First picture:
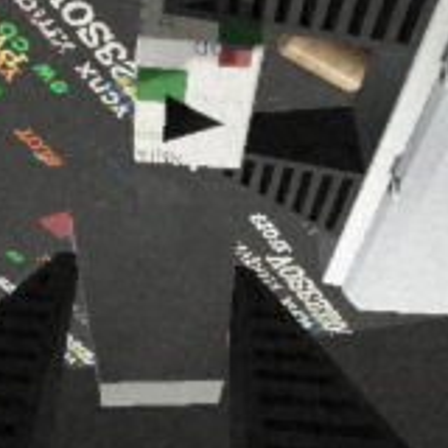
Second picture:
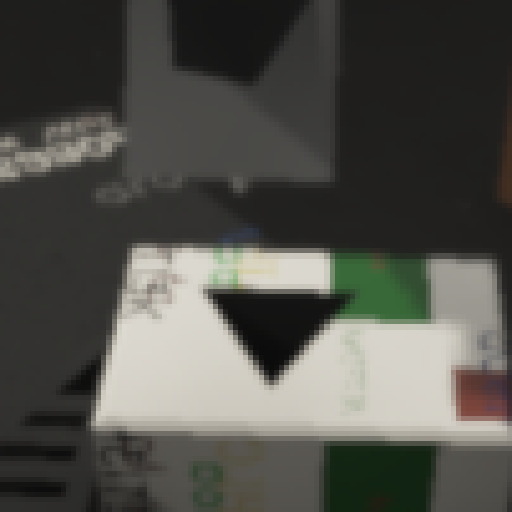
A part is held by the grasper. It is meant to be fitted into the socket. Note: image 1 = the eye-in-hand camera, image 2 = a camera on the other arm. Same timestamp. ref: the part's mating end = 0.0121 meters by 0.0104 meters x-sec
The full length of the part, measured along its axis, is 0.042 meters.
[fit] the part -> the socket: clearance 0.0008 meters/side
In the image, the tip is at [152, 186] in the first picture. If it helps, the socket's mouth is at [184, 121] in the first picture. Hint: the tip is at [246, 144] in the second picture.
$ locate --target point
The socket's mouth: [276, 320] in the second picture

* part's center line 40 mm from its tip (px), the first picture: [160, 380]
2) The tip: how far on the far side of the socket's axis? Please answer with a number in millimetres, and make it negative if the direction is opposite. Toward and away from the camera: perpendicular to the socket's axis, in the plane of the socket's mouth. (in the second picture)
+6
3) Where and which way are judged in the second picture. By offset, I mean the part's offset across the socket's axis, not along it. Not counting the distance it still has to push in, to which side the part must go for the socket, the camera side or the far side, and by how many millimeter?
To the camera side, 6 mm.
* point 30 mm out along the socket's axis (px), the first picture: [177, 238]
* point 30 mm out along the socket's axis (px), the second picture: [278, 38]
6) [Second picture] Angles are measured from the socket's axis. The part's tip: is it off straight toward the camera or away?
Away, by 6.1°.
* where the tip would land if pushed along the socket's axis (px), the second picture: [247, 280]
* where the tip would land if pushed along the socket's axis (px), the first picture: [157, 129]
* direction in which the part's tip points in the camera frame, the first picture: [-0.04, -0.77, 0.63]
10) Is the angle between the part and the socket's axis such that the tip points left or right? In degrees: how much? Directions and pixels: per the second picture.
right, 1.3°
